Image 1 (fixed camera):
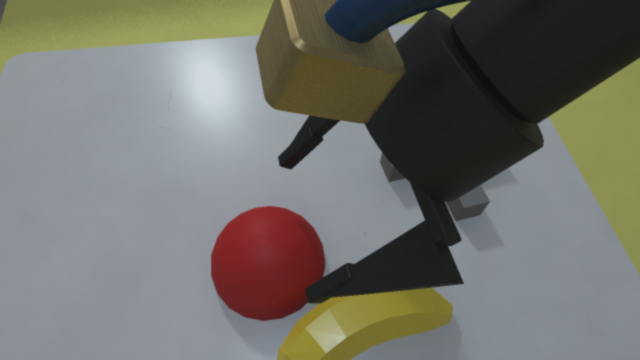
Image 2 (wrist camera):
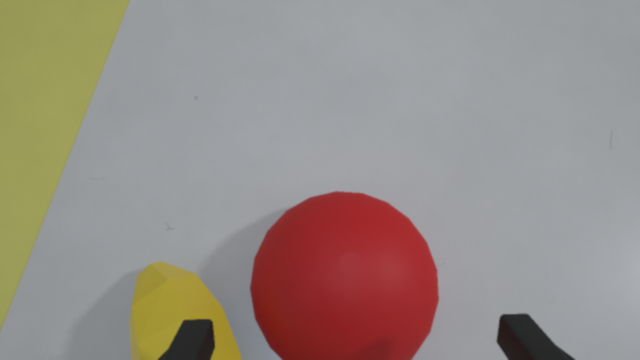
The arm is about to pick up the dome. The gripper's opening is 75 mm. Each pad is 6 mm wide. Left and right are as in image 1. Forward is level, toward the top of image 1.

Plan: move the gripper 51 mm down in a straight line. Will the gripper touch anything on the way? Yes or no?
Yes
